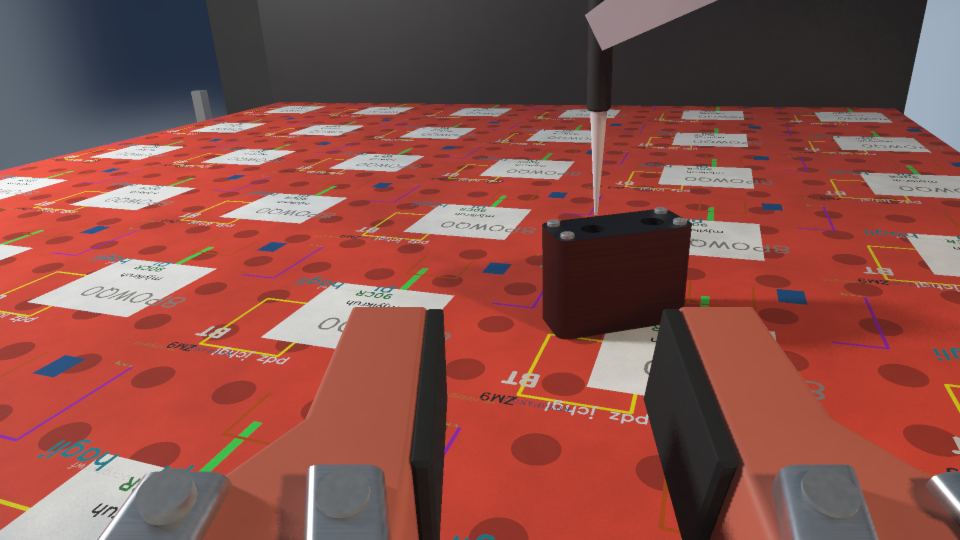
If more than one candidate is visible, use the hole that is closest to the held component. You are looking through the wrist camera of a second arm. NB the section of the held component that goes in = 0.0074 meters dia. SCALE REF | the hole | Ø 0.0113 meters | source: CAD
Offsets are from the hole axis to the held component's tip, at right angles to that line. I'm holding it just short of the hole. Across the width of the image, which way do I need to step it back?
To the left.

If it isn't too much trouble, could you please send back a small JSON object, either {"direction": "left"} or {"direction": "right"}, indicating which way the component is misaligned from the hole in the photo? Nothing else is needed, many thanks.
{"direction": "right"}

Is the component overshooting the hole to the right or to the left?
right
